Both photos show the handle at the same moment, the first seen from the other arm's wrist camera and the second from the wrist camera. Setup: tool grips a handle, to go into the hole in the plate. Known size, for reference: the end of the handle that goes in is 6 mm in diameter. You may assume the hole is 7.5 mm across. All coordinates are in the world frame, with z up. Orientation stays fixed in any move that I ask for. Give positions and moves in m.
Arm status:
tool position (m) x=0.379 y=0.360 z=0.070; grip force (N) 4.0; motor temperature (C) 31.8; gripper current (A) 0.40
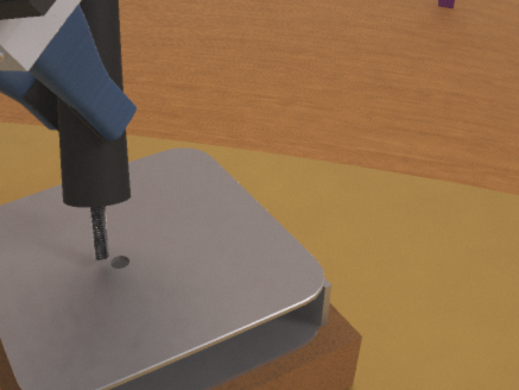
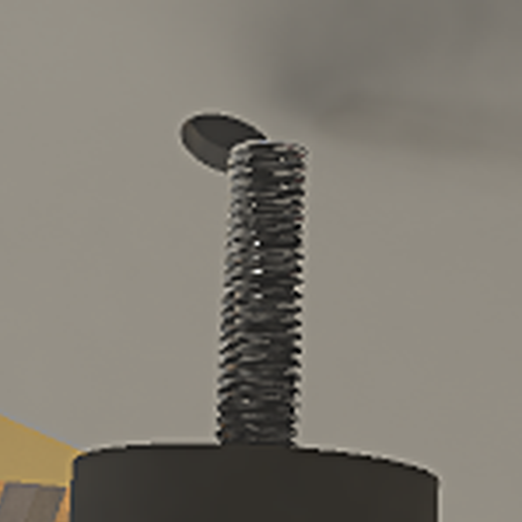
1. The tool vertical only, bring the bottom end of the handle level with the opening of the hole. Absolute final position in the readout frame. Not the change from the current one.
x=0.379 y=0.360 z=0.067
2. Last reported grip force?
4.0 N
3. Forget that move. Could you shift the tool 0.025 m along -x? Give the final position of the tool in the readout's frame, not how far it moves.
x=0.354 y=0.360 z=0.070
